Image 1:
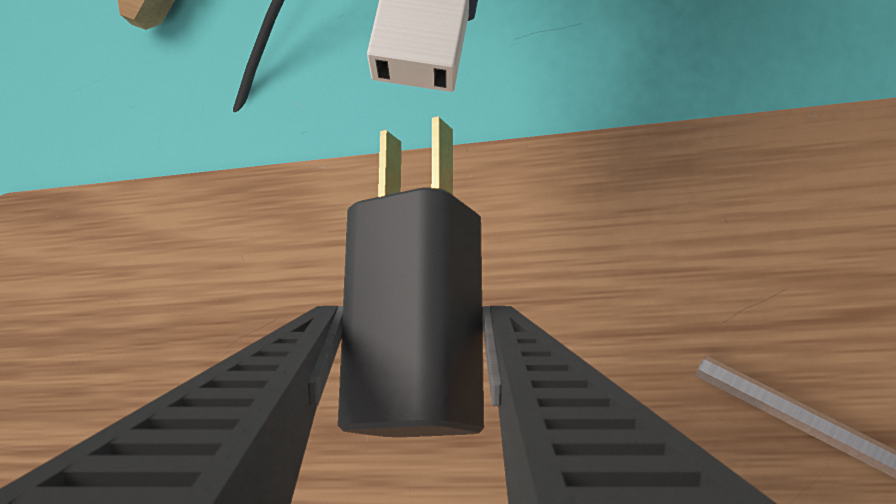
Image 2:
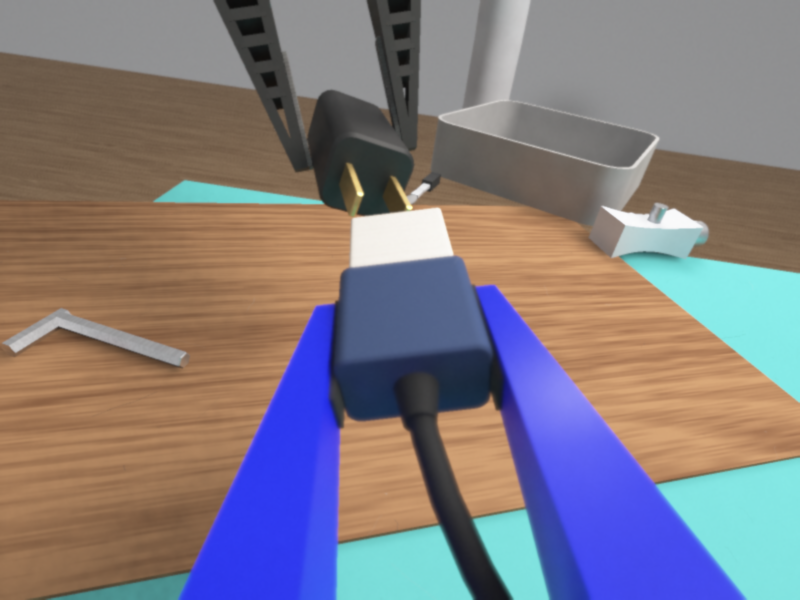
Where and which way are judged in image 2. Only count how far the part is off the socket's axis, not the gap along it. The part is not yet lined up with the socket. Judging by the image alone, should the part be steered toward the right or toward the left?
Toward the right
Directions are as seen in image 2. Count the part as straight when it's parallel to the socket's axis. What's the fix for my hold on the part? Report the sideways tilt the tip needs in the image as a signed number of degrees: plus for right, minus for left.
-10°
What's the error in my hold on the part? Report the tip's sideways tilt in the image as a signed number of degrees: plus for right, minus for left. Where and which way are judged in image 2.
10°
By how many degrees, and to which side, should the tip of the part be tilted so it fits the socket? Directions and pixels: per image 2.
10° to the left
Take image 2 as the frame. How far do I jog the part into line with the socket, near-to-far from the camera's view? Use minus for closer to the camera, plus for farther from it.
-0.9 mm
